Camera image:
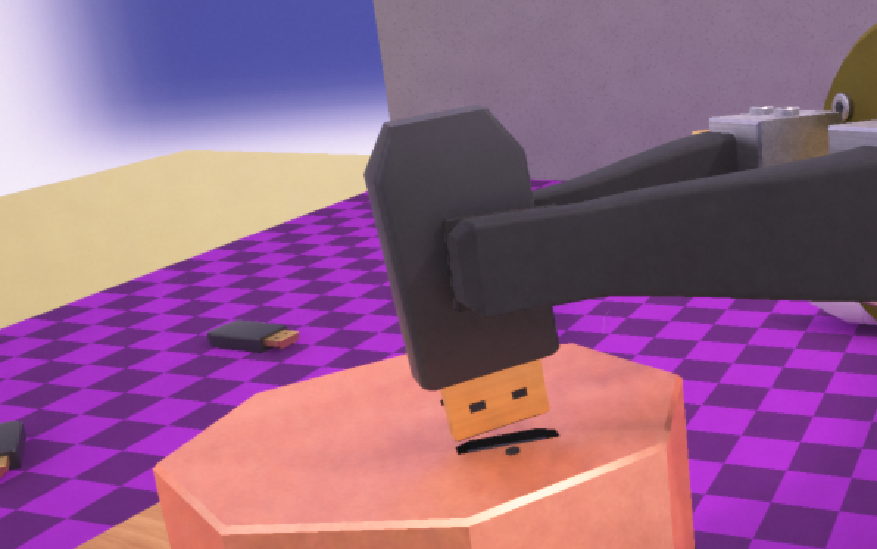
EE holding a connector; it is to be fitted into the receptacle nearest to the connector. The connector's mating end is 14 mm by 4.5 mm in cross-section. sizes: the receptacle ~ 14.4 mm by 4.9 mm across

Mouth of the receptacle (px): [507, 439]
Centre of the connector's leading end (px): [499, 421]
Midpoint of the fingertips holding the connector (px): [439, 260]
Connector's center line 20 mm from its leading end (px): [471, 290]
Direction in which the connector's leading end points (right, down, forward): [0.11, 0.92, 0.37]
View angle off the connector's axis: 65 degrees
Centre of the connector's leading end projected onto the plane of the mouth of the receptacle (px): [501, 436]
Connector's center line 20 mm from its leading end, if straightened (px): [482, 285]

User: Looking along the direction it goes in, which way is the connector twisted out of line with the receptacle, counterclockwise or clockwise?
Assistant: It's twisted 9° counterclockwise out of line.

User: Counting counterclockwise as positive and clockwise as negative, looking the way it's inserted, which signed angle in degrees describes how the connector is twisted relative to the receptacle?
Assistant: 9°

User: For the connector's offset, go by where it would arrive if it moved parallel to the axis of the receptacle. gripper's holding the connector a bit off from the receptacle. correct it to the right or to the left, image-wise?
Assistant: to the right

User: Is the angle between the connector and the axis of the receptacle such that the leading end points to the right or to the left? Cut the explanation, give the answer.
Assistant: Right

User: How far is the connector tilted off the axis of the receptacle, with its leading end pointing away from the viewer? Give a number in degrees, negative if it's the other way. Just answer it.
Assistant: 5

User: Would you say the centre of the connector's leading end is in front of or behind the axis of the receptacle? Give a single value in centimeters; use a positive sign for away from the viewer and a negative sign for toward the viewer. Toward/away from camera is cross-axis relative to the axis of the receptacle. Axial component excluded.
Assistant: 0.16

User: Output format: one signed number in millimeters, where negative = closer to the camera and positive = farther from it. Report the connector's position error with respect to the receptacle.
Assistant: 1.6
